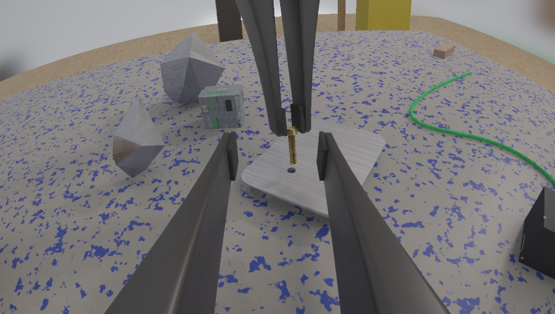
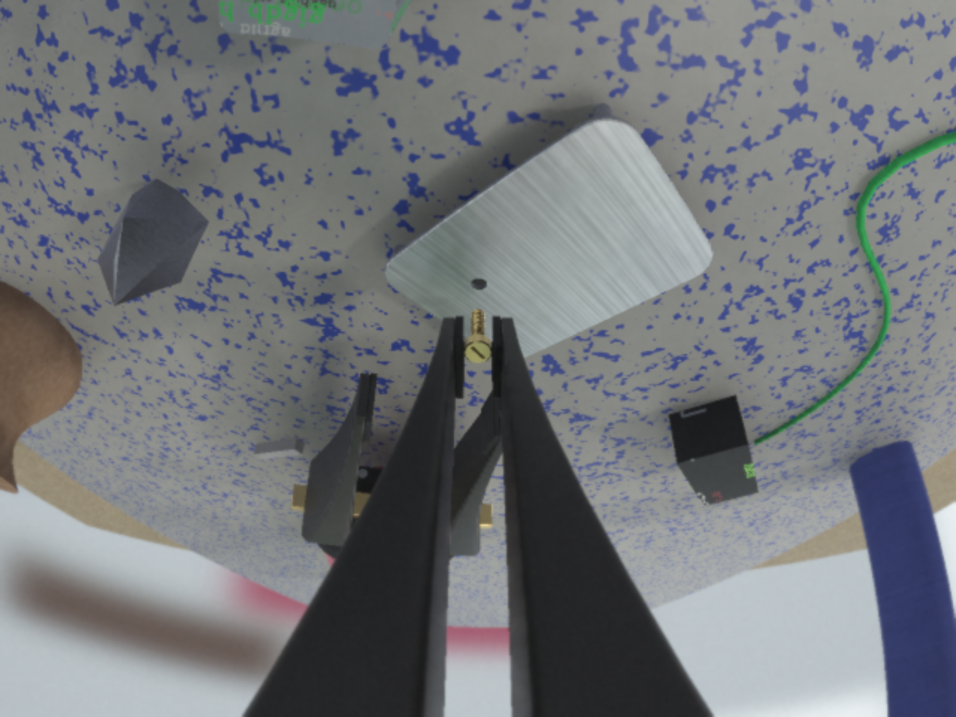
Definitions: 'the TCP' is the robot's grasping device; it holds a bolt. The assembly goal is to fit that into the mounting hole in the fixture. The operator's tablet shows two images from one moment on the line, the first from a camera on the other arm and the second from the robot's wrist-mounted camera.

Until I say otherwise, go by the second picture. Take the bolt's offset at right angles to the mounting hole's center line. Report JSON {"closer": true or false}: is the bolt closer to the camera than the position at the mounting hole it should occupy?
{"closer": false}
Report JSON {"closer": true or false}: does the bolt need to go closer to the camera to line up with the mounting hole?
{"closer": true}
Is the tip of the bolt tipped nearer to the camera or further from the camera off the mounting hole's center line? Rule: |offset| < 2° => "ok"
further
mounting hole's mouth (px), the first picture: (291, 170)
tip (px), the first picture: (293, 163)
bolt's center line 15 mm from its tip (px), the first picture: (291, 137)
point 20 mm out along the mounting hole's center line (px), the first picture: (290, 141)
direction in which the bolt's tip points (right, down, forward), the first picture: [0.10, 0.95, 0.29]
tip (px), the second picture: (478, 314)
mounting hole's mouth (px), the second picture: (478, 284)
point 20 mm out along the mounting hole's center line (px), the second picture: (476, 335)
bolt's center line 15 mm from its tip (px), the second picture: (478, 341)
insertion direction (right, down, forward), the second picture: [0.03, -0.82, 0.57]
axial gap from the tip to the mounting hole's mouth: 8.0 mm
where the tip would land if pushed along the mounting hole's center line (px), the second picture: (478, 294)
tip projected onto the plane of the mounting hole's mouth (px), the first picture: (293, 175)
